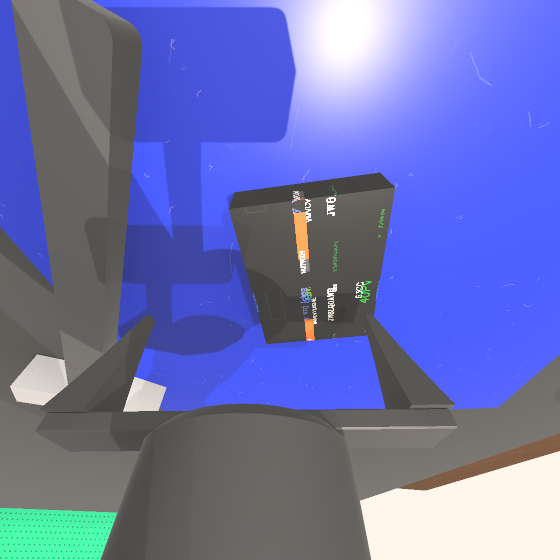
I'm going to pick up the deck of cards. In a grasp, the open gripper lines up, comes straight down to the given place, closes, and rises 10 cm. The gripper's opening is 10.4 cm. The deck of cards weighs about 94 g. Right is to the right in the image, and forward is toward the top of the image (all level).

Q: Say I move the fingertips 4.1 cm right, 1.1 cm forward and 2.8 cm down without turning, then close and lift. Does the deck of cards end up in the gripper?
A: Yes

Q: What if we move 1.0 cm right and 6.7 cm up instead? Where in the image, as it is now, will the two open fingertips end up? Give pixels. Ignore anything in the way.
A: (97, 497) and (460, 493)
